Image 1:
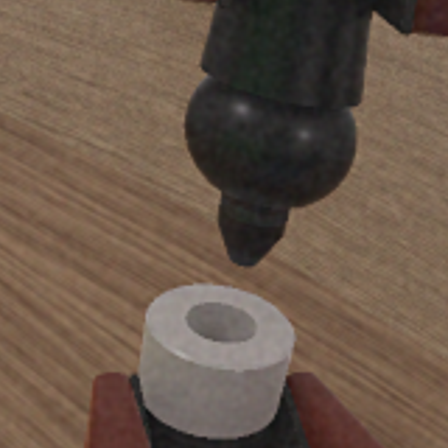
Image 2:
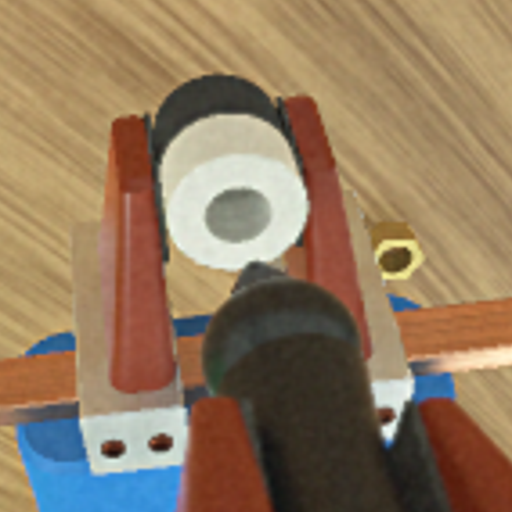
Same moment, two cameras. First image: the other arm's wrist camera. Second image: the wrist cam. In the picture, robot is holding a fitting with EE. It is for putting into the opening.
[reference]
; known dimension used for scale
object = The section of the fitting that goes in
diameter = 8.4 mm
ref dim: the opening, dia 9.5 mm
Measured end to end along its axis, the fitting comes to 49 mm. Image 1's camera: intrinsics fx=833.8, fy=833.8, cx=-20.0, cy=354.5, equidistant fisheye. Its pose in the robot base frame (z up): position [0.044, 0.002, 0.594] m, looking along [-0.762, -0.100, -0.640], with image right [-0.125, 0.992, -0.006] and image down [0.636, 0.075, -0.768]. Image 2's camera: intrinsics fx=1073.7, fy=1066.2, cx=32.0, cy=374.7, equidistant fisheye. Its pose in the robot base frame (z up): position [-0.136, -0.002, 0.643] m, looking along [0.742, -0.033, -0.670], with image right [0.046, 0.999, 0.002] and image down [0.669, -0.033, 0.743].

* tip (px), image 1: x=242, y=259
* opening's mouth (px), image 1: x=221, y=322
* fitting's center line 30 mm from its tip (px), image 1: x=293, y=16
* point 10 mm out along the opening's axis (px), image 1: x=233, y=253
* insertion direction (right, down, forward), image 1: [0.00, 0.81, 0.58]
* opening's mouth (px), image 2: x=238, y=215
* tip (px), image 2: x=254, y=271
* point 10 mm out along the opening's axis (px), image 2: x=249, y=259
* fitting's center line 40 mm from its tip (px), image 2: x=327, y=505
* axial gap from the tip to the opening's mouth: 10.3 mm
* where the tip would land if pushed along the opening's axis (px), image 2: x=243, y=225
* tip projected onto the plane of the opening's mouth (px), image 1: x=229, y=330

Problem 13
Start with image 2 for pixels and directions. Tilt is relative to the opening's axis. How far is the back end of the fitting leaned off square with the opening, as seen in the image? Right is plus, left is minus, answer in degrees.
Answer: 3°

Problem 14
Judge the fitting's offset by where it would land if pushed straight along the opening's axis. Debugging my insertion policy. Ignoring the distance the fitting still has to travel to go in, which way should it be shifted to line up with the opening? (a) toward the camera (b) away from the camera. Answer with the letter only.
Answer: a

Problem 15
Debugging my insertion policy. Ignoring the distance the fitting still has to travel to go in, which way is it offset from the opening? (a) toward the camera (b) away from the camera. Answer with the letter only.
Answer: b

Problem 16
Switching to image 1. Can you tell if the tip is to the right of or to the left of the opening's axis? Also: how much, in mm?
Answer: right, 1.2 mm

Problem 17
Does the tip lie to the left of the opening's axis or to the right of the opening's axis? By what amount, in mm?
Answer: right, 1.2 mm

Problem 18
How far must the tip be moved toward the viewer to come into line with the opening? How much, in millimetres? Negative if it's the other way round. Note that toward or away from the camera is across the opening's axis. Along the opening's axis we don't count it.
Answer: -1.5
